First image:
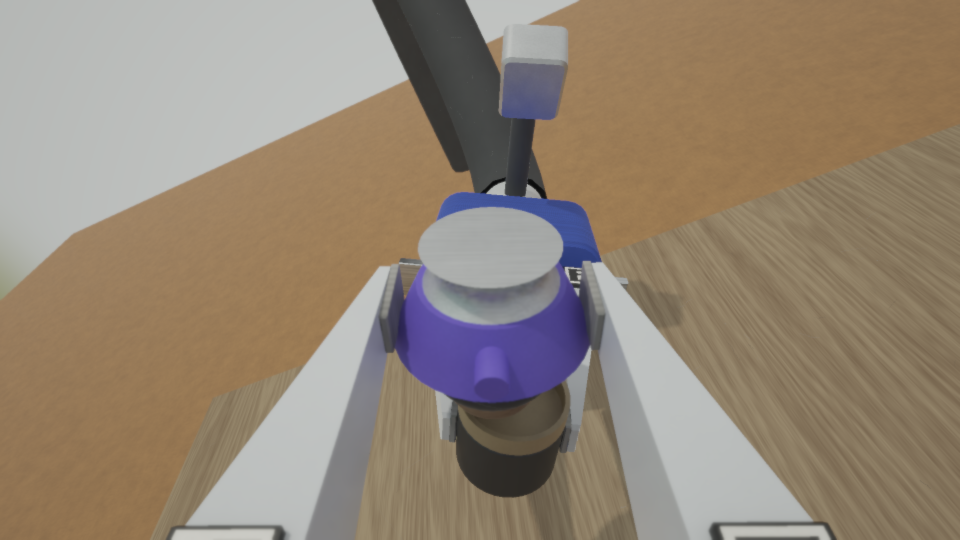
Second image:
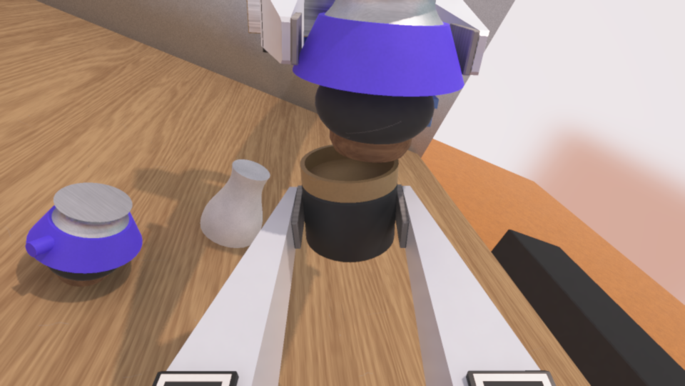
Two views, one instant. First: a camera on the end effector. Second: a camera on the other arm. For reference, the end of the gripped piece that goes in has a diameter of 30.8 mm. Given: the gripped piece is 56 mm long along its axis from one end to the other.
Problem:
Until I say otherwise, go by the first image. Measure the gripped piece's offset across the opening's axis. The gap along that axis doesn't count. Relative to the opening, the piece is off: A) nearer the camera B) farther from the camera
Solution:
A
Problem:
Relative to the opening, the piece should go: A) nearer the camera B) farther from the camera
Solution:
B
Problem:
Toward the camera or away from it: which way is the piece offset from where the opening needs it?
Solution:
Toward
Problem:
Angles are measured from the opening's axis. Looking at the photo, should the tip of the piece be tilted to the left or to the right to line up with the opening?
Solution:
To the left.
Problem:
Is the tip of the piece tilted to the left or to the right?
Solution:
The tip is tilted to the right.
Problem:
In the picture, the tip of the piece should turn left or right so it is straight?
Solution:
left
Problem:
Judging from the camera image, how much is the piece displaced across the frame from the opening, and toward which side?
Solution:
8 mm toward the left
